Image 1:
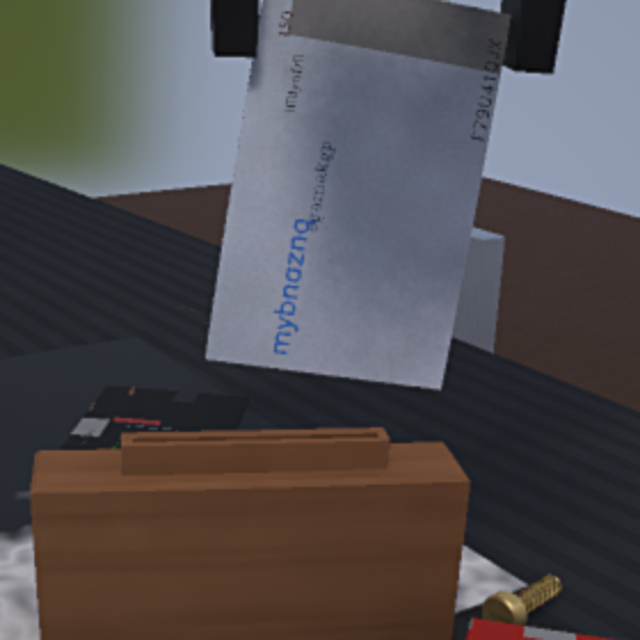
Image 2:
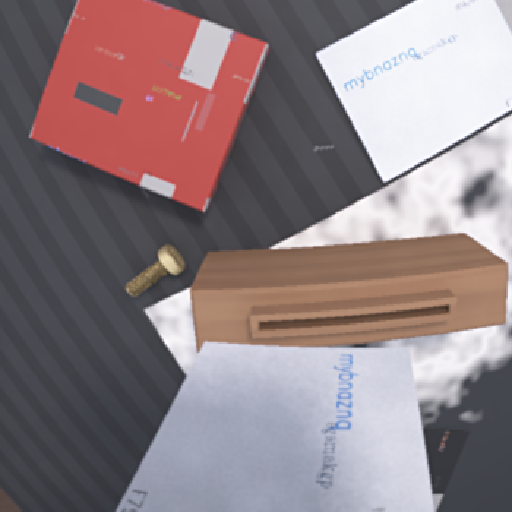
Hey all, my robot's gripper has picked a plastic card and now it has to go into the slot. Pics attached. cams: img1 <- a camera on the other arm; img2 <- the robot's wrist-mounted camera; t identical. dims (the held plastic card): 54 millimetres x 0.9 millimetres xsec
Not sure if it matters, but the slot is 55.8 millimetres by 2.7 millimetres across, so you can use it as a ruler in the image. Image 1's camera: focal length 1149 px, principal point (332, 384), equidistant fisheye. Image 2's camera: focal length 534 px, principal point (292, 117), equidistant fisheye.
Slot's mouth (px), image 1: (255, 436)
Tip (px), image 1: (324, 374)
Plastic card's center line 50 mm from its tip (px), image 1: (363, 152)
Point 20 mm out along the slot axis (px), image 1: (258, 352)
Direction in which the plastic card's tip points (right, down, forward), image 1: [-0.17, 0.96, 0.24]
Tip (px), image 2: (305, 348)
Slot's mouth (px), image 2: (356, 320)
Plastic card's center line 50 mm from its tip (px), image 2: (281, 482)
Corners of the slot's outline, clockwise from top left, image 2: (258, 322), (449, 305), (449, 313), (259, 330)
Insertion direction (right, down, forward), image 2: [-0.02, -0.02, 1.00]
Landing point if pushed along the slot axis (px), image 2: (303, 326)
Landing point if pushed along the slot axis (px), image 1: (321, 434)
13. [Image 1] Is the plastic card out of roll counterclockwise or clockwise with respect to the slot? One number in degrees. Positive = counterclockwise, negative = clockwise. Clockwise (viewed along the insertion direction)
-2
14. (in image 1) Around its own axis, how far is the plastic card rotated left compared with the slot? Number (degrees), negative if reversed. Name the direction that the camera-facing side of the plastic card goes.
+2
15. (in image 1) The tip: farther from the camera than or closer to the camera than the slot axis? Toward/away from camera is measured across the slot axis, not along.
Farther
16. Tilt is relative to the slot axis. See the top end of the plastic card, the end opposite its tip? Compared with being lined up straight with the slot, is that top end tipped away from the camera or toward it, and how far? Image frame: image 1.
Away from the camera, 6 degrees.
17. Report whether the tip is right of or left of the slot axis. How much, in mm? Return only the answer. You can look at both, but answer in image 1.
Right, 14.9 mm
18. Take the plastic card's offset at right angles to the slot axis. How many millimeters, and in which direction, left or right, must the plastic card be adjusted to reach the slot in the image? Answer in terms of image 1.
14.9 mm, left
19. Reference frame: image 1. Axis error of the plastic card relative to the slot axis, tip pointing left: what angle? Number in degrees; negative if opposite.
+7
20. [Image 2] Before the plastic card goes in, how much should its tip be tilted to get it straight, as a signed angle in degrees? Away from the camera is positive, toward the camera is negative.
+4°
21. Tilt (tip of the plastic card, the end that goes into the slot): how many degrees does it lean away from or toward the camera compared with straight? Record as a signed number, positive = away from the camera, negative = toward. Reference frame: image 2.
-4°
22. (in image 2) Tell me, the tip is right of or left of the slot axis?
Left
